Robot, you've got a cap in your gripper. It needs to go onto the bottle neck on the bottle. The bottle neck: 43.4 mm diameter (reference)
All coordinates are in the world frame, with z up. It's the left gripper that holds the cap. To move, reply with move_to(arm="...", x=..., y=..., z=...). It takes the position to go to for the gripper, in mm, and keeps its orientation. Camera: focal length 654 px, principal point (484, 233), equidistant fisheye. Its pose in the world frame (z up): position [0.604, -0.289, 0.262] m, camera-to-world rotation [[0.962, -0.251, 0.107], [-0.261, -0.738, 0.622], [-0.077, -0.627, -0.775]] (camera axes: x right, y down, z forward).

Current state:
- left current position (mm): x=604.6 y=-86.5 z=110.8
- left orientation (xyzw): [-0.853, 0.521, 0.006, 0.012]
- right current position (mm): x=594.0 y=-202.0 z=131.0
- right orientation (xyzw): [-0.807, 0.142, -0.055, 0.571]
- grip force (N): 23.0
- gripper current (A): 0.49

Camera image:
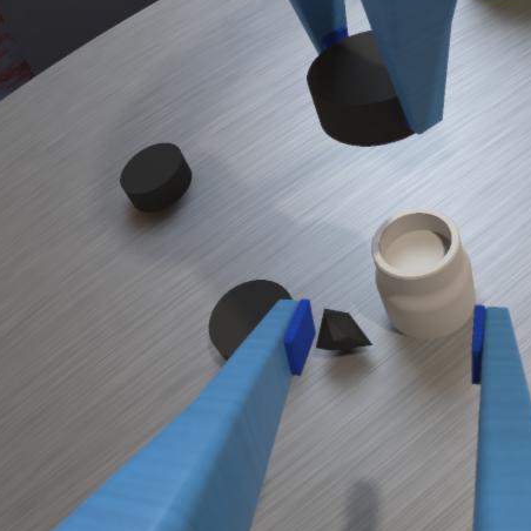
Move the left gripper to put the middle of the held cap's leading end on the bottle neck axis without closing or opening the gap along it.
move_to(arm="left", x=604.5, y=-89.1, z=110.8)
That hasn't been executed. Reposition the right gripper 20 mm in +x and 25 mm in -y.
move_to(arm="right", x=614.0, y=-227.0, z=131.0)
